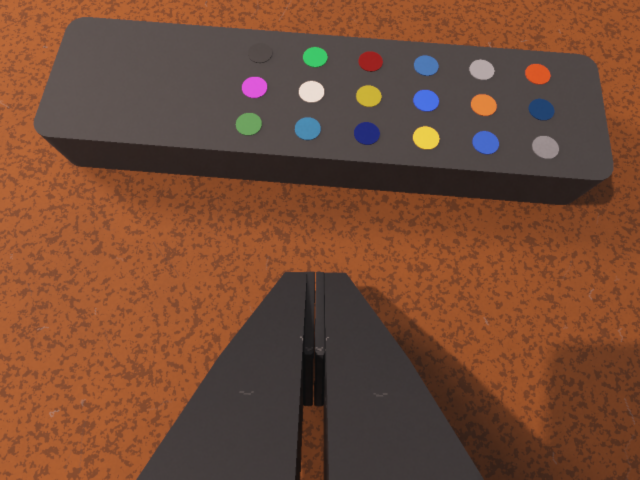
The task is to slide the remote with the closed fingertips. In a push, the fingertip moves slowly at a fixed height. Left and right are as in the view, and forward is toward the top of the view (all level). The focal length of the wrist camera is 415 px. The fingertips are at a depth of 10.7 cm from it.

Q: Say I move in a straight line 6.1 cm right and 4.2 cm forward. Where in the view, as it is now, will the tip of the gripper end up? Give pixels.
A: (524, 154)

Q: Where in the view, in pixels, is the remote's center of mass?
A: (325, 111)

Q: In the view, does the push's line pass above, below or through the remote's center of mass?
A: Below it

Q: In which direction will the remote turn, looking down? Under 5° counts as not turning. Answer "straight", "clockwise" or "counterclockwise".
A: counterclockwise

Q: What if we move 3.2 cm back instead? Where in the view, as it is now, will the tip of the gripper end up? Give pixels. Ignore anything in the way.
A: (314, 433)

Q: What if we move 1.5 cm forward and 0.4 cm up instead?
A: (315, 235)
